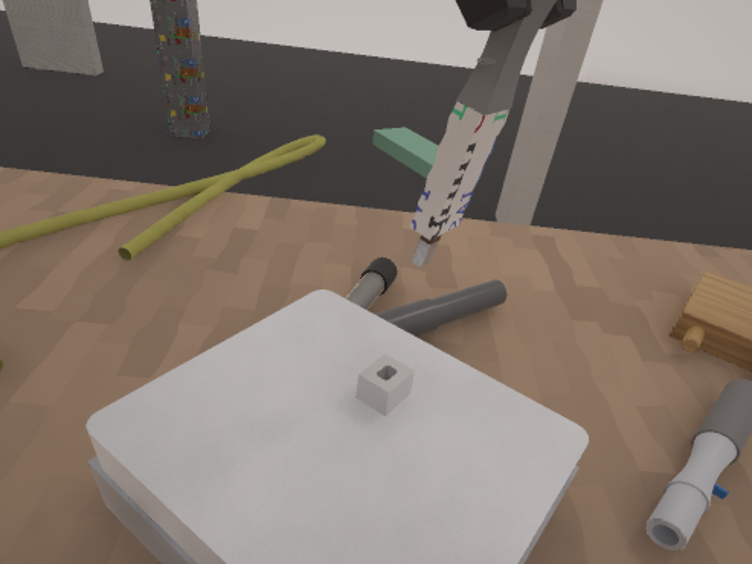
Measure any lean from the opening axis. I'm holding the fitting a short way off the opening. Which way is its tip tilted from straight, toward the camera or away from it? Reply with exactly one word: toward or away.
away
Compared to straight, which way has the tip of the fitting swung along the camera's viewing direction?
Away from the camera
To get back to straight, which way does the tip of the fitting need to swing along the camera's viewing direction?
Toward the camera
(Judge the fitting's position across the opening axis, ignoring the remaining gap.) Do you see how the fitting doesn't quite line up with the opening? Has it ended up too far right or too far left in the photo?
It's ended up too far right.
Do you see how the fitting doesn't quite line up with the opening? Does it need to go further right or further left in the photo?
It needs to go further left.
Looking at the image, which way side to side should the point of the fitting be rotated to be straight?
Right
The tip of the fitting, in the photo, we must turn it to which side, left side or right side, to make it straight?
right
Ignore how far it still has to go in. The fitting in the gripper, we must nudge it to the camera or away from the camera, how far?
To the camera, 7 mm.
